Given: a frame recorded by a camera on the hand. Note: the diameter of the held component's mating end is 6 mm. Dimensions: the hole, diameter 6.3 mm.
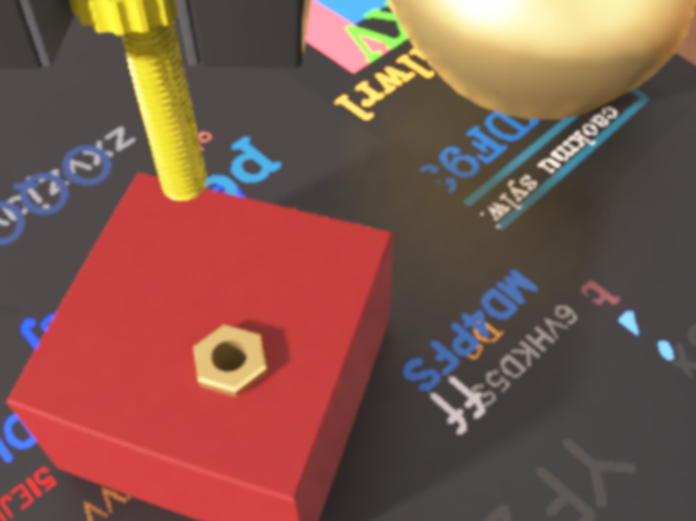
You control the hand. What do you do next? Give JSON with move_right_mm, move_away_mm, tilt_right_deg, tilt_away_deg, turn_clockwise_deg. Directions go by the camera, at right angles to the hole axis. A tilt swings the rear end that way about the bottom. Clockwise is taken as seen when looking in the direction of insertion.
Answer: {"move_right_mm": 0.0, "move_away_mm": -0.1, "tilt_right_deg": 0, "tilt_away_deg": 0, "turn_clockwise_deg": 0}
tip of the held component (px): (185, 183)
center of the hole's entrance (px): (229, 356)
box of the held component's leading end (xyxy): [163, 166, 207, 200]
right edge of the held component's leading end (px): (206, 178)
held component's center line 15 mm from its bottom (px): (164, 98)
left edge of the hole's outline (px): (211, 360)
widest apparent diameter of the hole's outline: 37 px
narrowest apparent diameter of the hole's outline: 32 px
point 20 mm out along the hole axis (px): (212, 291)
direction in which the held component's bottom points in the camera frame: [0.05, 0.60, 0.80]
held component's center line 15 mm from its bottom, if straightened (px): (164, 98)
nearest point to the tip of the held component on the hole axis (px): (184, 183)
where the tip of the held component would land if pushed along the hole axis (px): (229, 355)
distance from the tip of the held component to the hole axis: 0 mm
